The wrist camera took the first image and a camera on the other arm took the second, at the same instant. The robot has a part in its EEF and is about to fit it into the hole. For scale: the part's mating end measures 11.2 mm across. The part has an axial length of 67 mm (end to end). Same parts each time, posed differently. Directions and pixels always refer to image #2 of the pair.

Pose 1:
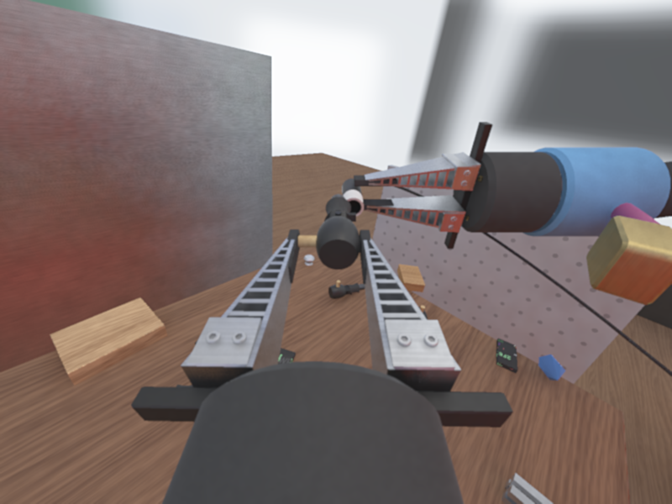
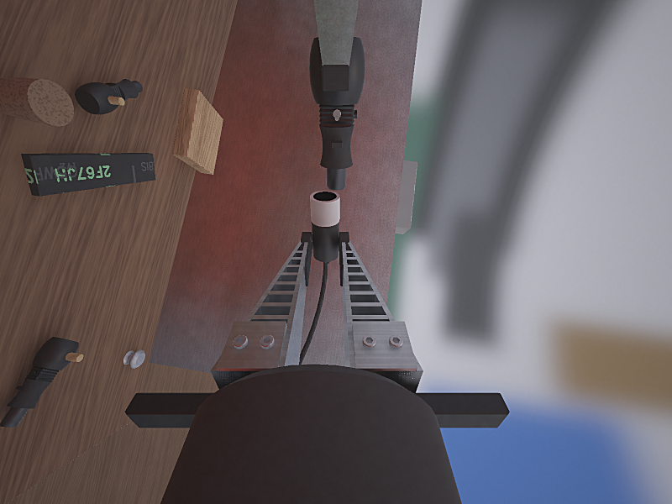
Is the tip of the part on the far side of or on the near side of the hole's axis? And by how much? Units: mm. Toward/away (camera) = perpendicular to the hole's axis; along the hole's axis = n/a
Far side, 11.3 mm
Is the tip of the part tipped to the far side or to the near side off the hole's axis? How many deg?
0.0°
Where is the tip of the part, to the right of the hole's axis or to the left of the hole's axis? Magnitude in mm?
Right, 6.4 mm
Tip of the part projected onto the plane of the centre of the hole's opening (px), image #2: [336, 188]
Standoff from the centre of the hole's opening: 0.6 mm

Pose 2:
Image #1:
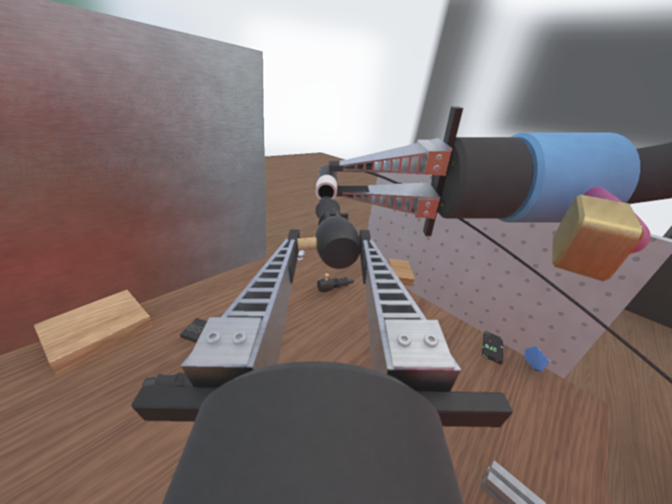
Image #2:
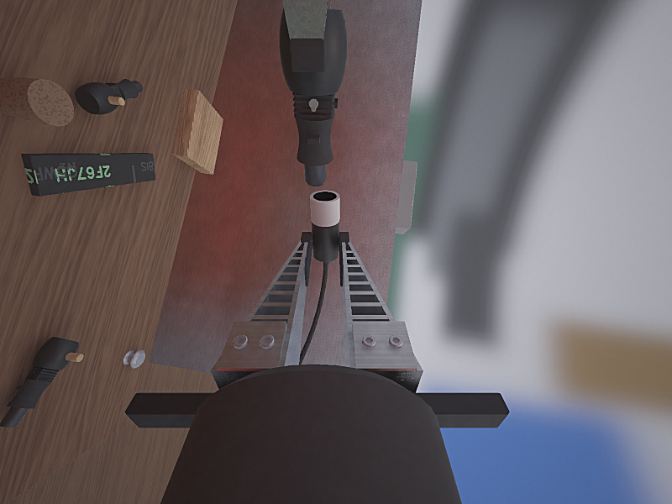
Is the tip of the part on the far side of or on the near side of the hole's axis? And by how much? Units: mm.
Far side, 0.4 mm
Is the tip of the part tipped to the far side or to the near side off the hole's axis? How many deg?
Far side, 9.6°
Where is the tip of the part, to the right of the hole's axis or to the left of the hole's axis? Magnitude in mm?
Left, 4.8 mm
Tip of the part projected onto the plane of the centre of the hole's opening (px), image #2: [315, 196]
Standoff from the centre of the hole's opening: 8.0 mm
